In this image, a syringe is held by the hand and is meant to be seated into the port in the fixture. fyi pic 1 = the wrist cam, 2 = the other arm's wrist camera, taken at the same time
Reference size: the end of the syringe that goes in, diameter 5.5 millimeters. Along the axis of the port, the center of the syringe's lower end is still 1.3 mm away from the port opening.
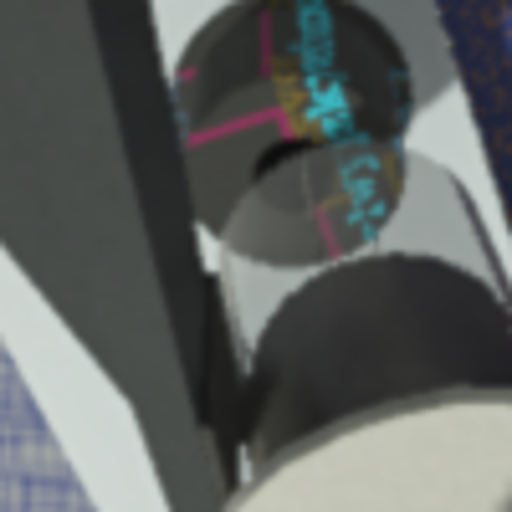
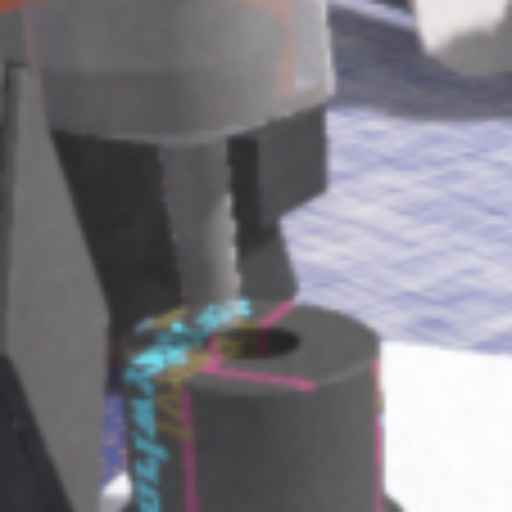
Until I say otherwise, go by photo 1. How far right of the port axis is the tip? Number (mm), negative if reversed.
2.8

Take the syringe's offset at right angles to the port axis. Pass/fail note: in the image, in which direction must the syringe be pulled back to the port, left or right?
Left

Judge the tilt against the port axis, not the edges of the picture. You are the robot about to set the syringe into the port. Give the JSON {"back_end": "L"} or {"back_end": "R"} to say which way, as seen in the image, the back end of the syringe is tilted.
{"back_end": "R"}

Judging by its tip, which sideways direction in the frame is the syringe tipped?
Left

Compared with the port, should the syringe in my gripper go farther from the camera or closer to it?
It should go farther from the camera.

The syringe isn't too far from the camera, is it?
No, it isn't.
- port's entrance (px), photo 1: (295, 175)
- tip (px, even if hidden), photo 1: (324, 167)
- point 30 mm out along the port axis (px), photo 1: (304, 343)
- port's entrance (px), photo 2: (251, 342)
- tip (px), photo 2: (214, 325)
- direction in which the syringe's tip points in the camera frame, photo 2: [0.06, 0.90, 0.43]
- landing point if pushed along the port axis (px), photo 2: (215, 339)
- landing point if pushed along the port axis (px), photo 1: (324, 161)
